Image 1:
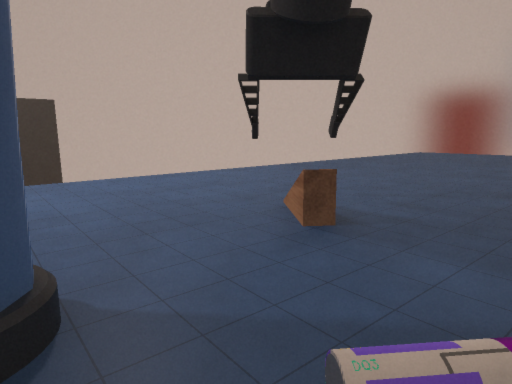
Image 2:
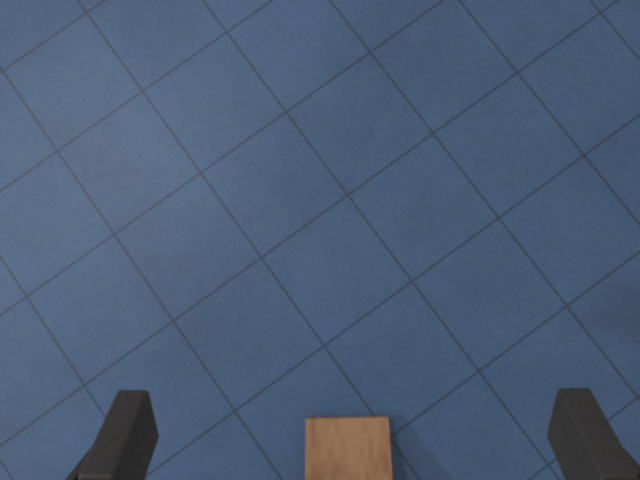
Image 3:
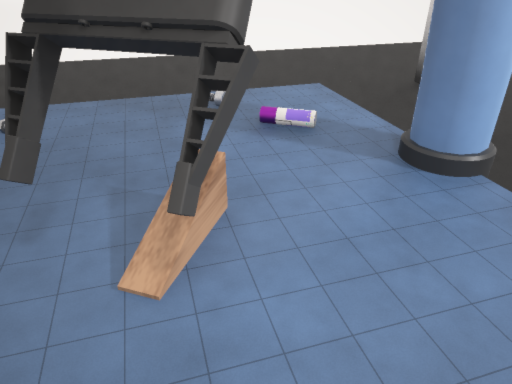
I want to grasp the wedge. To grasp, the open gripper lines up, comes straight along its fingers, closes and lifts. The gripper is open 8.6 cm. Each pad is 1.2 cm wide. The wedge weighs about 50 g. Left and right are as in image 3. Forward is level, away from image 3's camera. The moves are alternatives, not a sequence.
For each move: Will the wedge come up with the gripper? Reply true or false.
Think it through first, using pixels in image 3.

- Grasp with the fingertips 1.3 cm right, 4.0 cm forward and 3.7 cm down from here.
Open fingertips: (92, 204) and (216, 229)
Their height above the table: 4.1 cm
Way in: clear.
Between the pads: nothing. They close 2.3 cm to the side of it.
Answer: false

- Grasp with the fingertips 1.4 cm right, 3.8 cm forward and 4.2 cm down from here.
Open fingertips: (96, 212) and (219, 238)
Their height above the table: 3.6 cm
Way in: clear.
Between the pads: nothing. They close 1.8 cm to the side of it.
Answer: false

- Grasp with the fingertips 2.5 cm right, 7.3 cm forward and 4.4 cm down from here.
Open fingertips: (128, 188) and (240, 208)
Their height above the table: 3.4 cm
Way in: clear.
The fingers overlap it by 0.2 cm from their tips.
Width at the pads: 2.8 cm
Once gripped, the pads press on it head-on.
Weight: about 50 g
Center of mass: (189, 211)
The pads can hold that.
Answer: true

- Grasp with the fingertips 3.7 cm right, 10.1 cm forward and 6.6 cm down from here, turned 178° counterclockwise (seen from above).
Open fingertips: (158, 193) and (256, 213)
Their height above the table: 1.2 cm
Way in: clear.
The fingers overlap it by 3.0 cm from their tips.
Width at the pads: 2.8 cm
Once gripped, the pads press on it head-on.
Weight: about 50 g
Center of mass: (189, 211)
The pads can hold that.
Answer: true

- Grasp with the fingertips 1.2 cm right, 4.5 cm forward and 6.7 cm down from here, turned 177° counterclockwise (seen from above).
Open fingertips: (106, 235) and (217, 266)
Their height above the table: 1.1 cm
Way in: clear.
The fingers overlap it by 0.7 cm from their tips.
Width at the pads: 2.8 cm
Once gripped, the pads press on it head-on.
Weight: about 50 g
Center of mass: (189, 211)
The pads can hold that.
Answer: true
